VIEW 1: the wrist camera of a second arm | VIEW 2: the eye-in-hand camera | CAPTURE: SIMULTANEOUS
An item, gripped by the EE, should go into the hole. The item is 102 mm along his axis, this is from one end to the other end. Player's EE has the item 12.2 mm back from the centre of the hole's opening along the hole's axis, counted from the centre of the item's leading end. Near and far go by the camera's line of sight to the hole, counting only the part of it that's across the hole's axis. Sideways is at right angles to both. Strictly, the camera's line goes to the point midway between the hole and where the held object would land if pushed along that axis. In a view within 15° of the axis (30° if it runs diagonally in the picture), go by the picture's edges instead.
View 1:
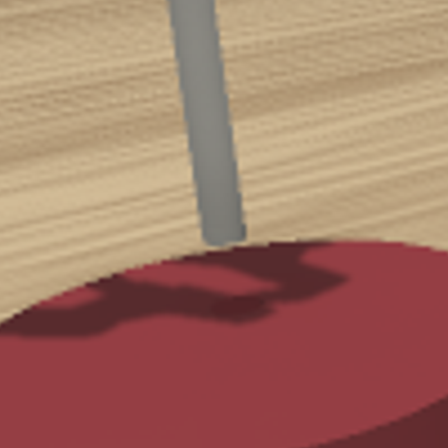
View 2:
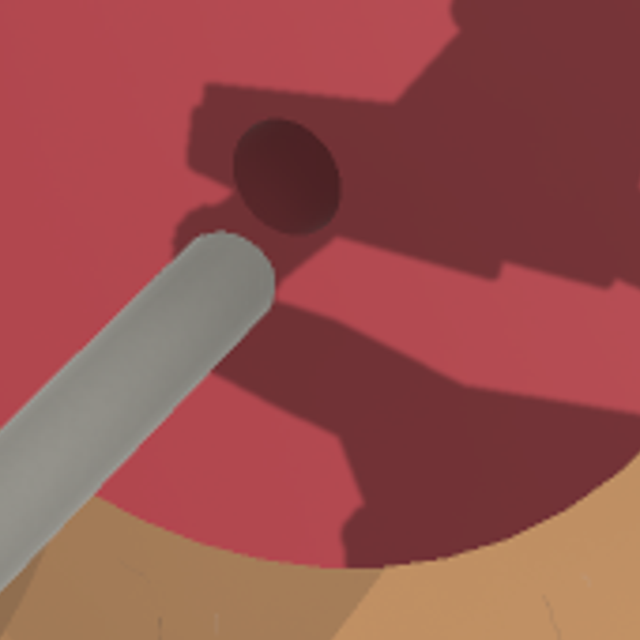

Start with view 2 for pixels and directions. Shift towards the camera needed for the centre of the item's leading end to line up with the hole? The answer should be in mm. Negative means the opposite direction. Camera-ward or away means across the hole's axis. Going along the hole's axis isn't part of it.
-0.1
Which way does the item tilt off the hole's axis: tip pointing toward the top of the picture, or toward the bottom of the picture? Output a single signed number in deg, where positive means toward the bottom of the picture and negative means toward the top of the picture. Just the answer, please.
-8
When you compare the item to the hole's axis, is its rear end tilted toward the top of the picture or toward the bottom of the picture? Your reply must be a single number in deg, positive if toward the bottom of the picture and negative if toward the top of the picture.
8
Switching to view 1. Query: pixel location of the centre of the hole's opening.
(236, 305)
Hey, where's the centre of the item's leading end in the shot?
(225, 241)
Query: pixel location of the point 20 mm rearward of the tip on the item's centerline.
(211, 141)
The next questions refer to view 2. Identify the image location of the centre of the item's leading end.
(234, 271)
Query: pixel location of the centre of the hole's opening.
(285, 177)
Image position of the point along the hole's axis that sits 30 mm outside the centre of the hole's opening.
(74, 313)
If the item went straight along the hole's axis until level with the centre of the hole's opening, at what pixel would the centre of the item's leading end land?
(314, 217)
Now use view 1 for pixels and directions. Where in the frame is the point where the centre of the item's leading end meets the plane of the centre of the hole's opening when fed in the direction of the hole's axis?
(237, 298)
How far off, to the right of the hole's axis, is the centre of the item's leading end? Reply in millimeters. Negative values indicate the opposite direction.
0.4
